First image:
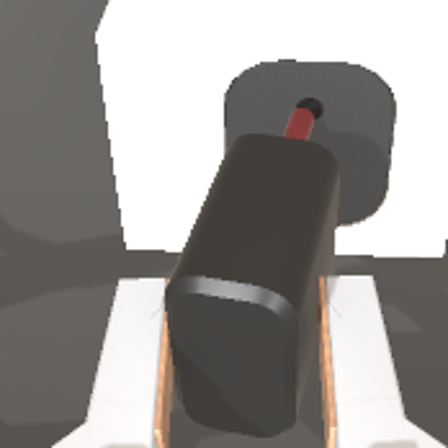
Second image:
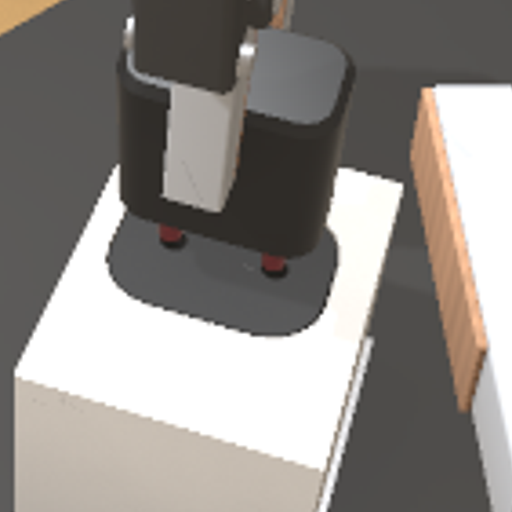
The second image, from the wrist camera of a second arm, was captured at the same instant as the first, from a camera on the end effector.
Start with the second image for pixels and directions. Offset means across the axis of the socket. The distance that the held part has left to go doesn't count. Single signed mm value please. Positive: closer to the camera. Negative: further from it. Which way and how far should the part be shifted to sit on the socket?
-1.1

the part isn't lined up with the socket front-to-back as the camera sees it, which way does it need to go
back, away from the camera

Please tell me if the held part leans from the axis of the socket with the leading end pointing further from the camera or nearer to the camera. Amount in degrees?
further, 10.8 deg

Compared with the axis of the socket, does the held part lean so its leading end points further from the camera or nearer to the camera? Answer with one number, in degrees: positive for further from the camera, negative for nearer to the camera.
10.8

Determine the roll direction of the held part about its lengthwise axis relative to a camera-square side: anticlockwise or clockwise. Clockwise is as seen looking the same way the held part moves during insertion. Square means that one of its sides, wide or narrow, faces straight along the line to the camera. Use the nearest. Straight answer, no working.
clockwise

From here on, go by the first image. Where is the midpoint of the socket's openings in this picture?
[308, 150]

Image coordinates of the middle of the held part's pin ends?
[302, 157]

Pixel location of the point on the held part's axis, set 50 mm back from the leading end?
[234, 360]

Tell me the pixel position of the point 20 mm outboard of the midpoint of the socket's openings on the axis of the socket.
[307, 219]

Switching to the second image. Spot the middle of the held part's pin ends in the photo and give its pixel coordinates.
[221, 247]

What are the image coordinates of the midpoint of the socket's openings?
[223, 254]

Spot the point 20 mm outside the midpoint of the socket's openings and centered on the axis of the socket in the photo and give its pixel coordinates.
[234, 174]

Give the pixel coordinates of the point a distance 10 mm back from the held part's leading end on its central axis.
[223, 216]

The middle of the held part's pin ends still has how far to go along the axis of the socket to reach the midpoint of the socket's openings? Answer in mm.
2.9 mm

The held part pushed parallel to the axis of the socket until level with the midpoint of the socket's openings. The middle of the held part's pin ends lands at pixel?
[219, 258]

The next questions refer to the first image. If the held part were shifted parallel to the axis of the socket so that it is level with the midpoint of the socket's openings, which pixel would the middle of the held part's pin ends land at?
[302, 148]

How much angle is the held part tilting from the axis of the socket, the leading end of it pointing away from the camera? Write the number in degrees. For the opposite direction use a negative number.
-0.1
